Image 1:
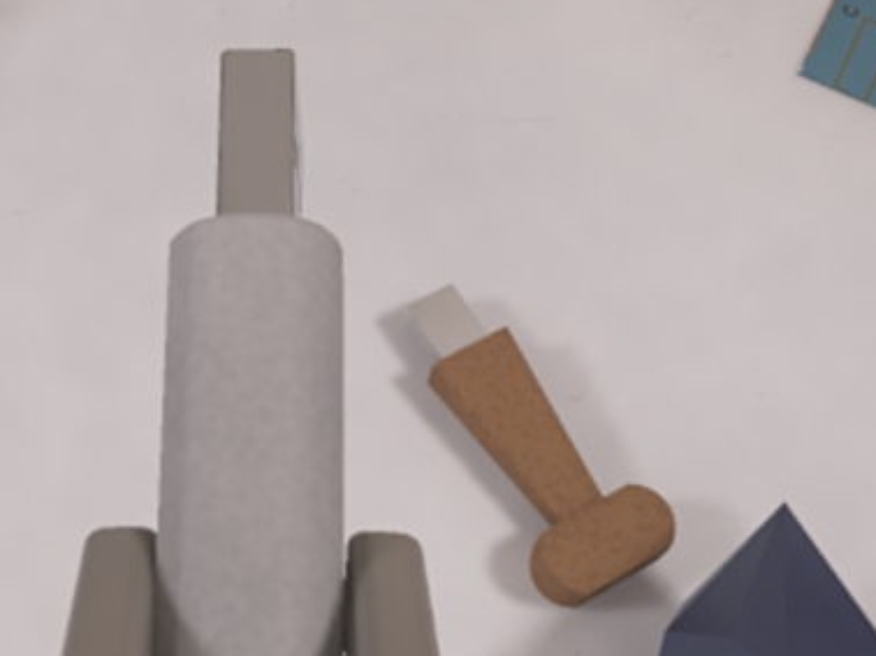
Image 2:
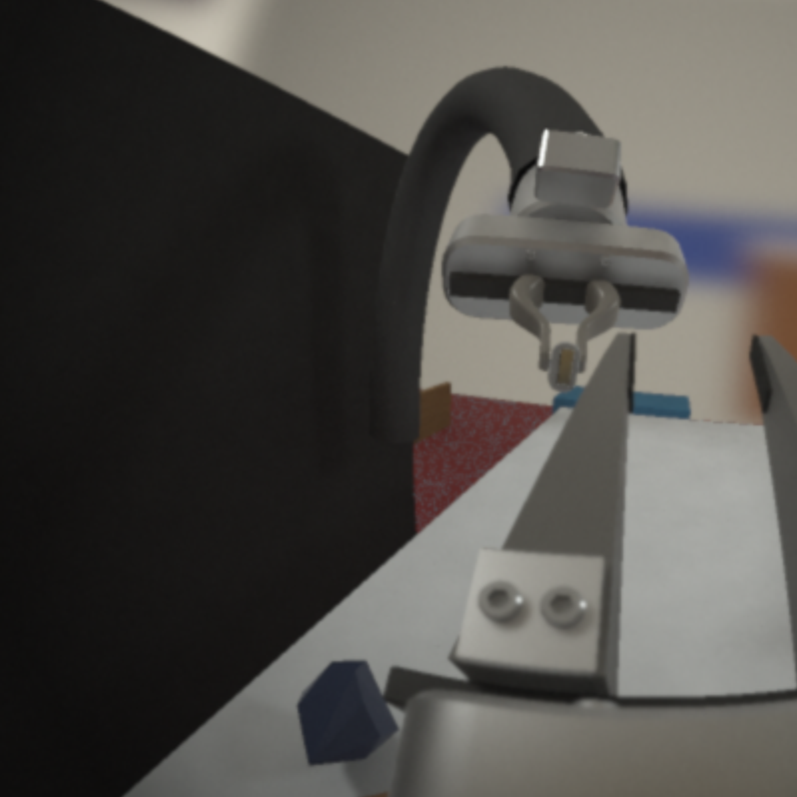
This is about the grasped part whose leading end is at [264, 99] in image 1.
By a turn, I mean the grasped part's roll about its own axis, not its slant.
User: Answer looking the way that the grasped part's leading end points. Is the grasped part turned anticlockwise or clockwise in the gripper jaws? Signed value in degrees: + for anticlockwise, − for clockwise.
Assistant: +5
